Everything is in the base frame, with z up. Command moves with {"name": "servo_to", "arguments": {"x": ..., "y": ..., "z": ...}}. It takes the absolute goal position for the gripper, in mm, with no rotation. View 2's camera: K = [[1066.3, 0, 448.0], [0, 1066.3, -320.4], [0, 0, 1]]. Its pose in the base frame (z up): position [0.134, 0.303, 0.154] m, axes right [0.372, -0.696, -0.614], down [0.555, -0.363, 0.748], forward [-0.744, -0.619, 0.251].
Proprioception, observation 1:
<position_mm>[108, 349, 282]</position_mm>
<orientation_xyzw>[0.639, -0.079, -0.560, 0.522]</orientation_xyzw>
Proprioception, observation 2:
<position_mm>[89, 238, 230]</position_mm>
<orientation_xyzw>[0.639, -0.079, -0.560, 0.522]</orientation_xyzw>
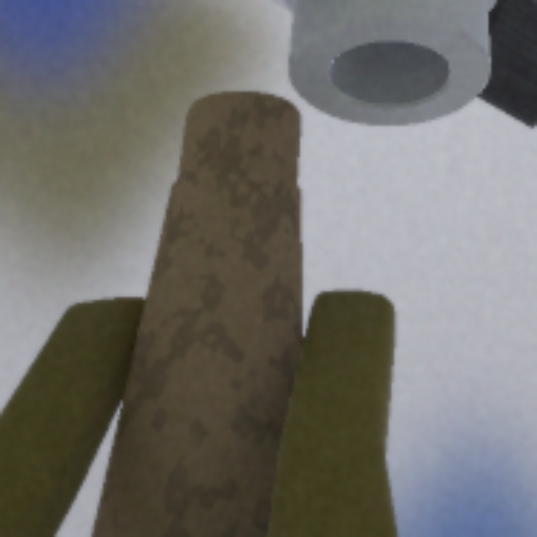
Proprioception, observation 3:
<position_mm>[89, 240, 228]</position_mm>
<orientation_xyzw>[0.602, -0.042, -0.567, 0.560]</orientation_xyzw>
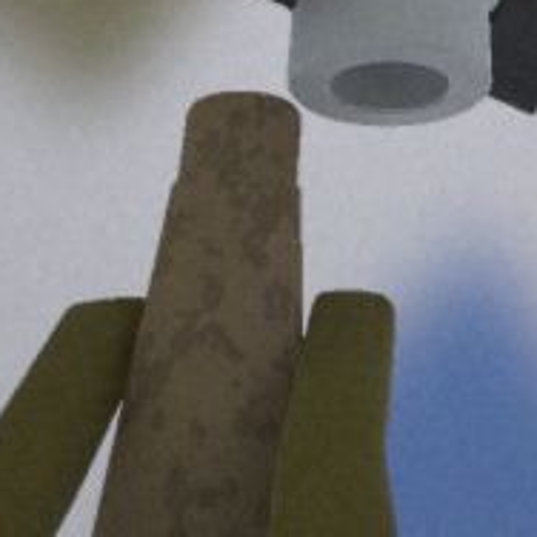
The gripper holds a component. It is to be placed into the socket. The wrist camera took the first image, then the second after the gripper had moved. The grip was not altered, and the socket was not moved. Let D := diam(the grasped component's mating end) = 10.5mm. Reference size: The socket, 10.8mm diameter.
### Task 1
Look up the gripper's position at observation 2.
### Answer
[89, 238, 230]
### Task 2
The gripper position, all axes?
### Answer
[89, 240, 228]
